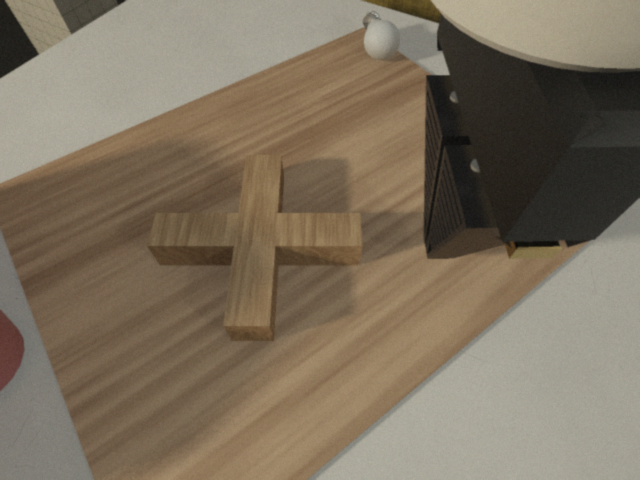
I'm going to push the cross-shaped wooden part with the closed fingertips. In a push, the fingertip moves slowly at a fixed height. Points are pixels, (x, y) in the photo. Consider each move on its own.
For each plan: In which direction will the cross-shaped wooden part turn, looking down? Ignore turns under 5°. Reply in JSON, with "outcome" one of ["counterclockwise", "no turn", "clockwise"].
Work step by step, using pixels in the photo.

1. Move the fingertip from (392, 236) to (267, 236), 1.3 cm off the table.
Center of mass: (258, 239)
The line of the push goes through the center of mass.
That leaves almost no lever to turn it.
Answer: {"outcome": "no turn"}

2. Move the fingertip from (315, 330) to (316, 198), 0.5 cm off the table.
Center of mass: (258, 239)
Looking along the push, its line passes 3.0 cm right of the center of mass.
Pushing on the right turns it counterclockwise.
Answer: {"outcome": "counterclockwise"}

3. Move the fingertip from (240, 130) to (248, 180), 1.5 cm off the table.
Center of mass: (258, 239)
The line of the push goes through the center of mass.
That leaves almost no lever to turn it.
Answer: {"outcome": "no turn"}
